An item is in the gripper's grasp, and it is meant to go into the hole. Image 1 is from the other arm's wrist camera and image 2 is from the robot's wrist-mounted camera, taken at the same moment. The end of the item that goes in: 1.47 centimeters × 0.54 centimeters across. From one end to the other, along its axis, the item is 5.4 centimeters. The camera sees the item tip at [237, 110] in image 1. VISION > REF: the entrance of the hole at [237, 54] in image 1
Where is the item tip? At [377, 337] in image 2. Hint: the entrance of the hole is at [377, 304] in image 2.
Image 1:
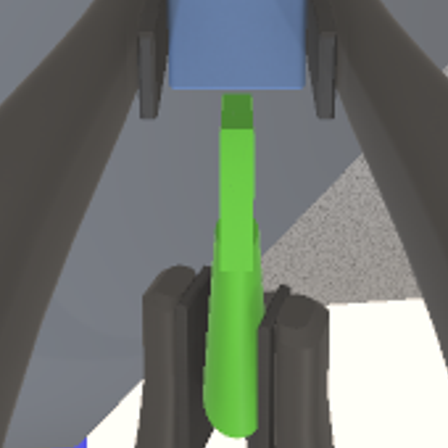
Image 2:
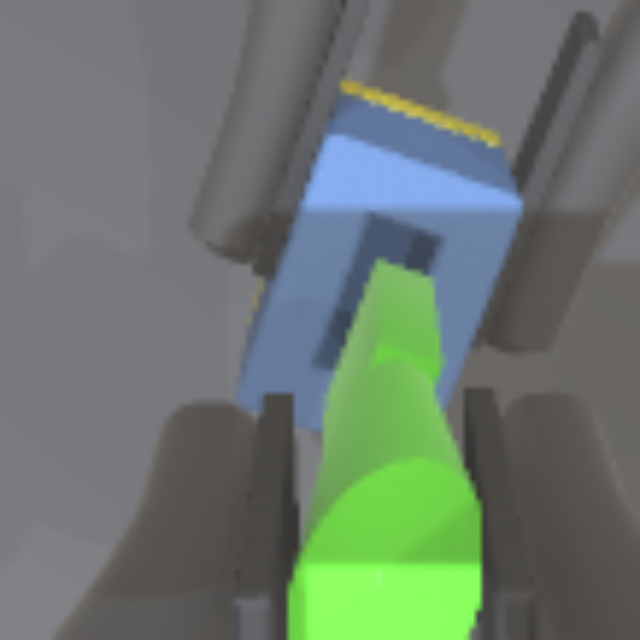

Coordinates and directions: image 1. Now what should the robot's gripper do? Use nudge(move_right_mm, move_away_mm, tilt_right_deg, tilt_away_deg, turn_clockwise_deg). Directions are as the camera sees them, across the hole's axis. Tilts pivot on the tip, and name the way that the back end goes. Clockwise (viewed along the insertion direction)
nudge(0.0, -0.1, 0, 0, 0)

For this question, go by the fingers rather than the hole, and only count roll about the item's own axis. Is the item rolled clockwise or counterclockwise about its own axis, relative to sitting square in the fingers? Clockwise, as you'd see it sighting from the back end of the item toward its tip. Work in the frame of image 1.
Clockwise

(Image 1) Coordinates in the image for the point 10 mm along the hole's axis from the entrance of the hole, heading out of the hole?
[237, 110]

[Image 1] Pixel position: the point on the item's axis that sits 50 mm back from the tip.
[236, 369]

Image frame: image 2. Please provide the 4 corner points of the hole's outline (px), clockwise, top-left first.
[370, 216], [440, 240], [384, 390], [315, 367]

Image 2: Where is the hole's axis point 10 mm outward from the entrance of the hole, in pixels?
[378, 336]

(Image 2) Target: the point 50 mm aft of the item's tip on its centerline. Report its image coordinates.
[383, 568]

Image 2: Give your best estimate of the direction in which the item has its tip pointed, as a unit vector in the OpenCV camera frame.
[-0.02, -0.32, 0.95]

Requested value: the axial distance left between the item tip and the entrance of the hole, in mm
10 mm

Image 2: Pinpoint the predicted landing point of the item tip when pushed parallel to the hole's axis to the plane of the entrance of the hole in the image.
[377, 305]

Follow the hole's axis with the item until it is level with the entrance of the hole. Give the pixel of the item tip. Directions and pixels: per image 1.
[237, 54]

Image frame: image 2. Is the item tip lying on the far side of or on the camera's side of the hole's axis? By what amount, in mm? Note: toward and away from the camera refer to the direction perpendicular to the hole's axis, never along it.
0 mm
